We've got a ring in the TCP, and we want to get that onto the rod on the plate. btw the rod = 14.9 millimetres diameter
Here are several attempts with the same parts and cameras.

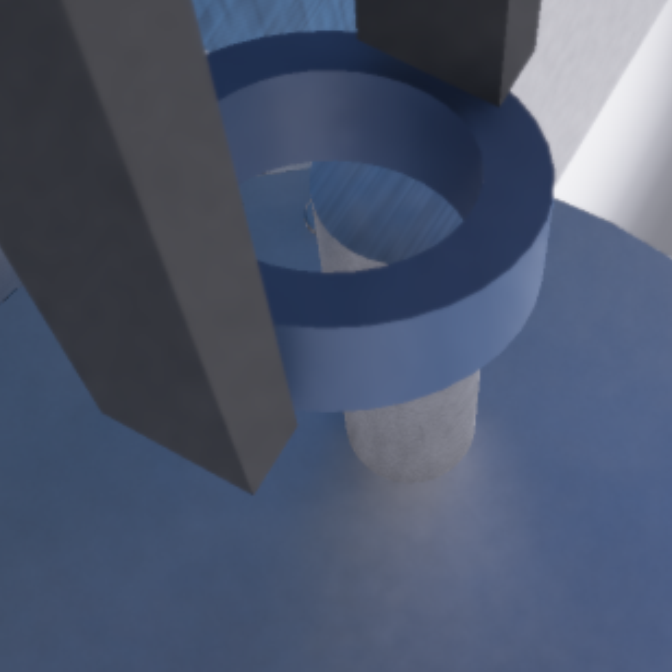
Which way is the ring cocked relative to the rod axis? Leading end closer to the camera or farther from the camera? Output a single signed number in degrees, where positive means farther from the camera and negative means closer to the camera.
-18
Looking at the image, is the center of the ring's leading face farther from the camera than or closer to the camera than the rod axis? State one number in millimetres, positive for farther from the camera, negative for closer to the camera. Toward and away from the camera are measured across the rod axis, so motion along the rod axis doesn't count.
-12.6
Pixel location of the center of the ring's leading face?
(332, 254)
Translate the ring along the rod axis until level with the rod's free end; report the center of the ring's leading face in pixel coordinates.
(342, 330)
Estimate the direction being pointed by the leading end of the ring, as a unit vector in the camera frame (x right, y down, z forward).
[-0.04, 0.60, 0.80]
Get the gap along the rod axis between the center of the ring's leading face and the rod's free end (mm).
12.0

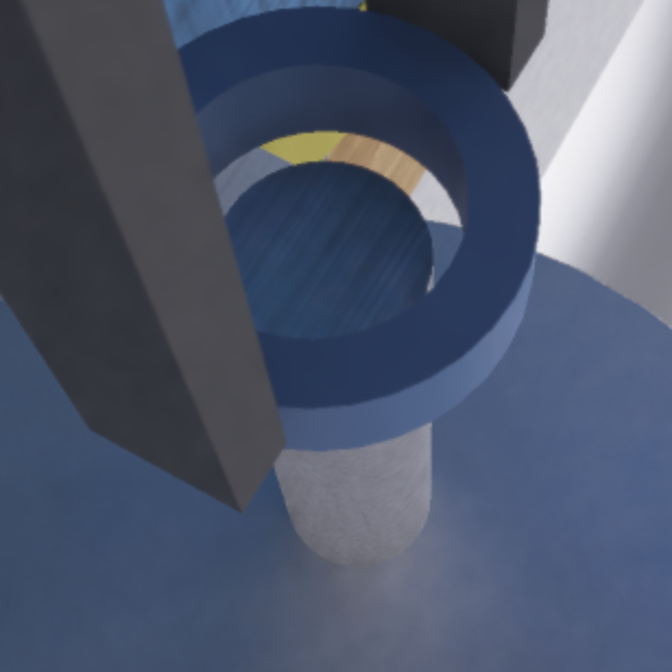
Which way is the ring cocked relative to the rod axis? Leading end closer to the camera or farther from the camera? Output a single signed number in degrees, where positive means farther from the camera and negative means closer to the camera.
0
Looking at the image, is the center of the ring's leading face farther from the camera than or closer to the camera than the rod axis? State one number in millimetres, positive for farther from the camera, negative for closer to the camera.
0.0
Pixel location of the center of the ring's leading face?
(322, 255)
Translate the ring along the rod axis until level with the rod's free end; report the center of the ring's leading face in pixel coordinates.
(323, 256)
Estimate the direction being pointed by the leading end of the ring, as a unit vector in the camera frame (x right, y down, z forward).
[0.00, 0.31, 0.95]
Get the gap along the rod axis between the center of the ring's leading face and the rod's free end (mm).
0.2

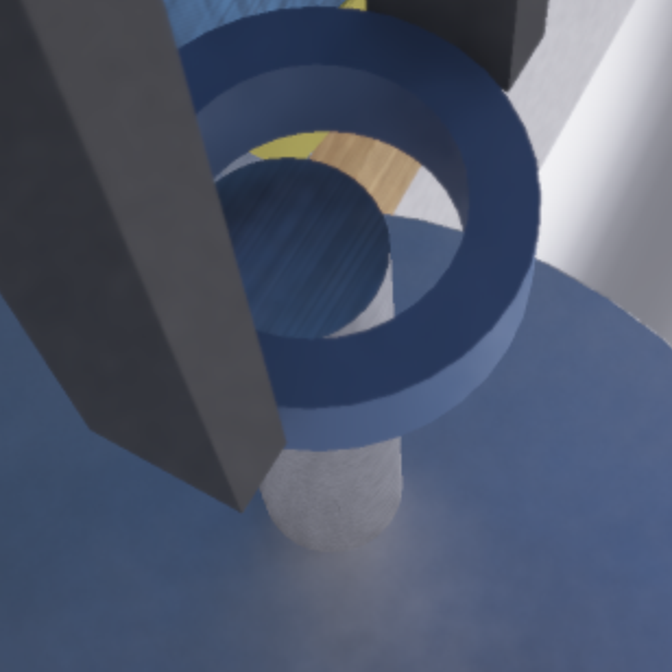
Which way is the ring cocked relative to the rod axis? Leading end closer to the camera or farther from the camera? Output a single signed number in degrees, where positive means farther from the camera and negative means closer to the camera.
0
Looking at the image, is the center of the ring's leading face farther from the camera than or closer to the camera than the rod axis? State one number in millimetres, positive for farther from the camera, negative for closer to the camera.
-3.0
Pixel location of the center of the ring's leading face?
(322, 255)
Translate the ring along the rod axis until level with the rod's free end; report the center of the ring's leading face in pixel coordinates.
(326, 280)
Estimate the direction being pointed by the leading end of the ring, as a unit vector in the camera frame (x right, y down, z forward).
[0.00, 0.31, 0.95]
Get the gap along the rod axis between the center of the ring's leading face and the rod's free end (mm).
3.6

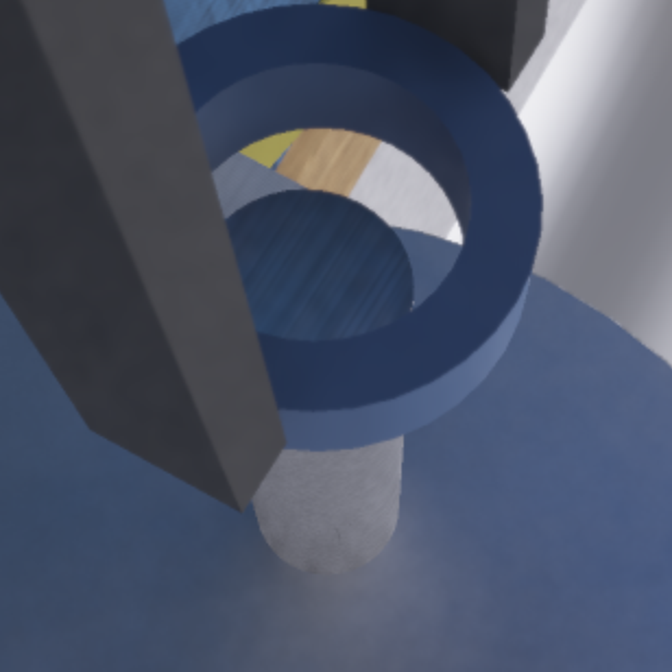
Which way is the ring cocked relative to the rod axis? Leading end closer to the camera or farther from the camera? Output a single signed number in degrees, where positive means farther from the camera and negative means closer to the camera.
0
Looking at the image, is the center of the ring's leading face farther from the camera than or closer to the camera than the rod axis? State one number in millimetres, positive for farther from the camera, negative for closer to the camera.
1.7
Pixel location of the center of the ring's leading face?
(320, 254)
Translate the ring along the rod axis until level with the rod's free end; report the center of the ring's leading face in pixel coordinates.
(321, 262)
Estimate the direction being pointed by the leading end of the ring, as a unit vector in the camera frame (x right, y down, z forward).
[-0.04, 0.29, 0.96]
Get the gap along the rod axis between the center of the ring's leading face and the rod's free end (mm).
1.3

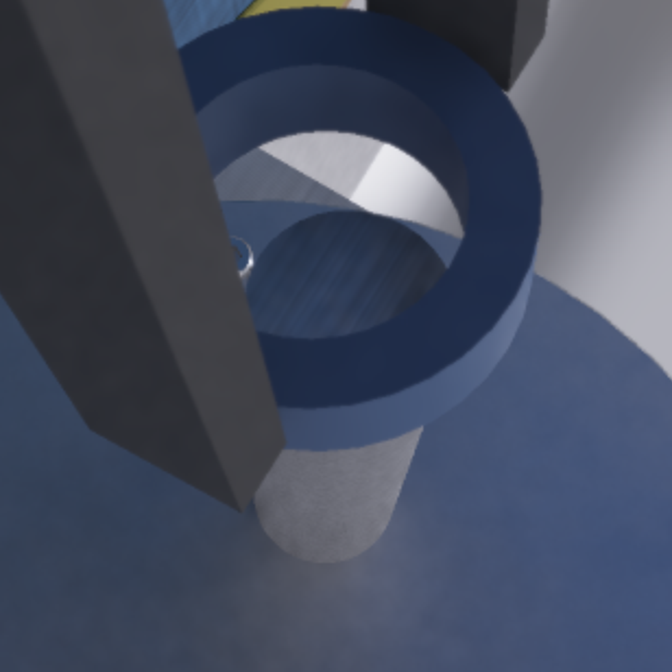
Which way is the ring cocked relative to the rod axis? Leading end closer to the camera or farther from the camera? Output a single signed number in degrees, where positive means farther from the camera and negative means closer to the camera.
-3
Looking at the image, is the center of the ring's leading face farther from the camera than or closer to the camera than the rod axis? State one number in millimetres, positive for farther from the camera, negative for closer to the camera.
2.2
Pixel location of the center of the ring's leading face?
(322, 255)
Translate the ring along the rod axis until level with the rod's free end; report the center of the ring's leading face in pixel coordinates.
(321, 274)
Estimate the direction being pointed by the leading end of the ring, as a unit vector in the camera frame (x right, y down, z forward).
[0.00, 0.31, 0.95]
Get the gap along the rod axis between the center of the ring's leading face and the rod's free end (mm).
3.2
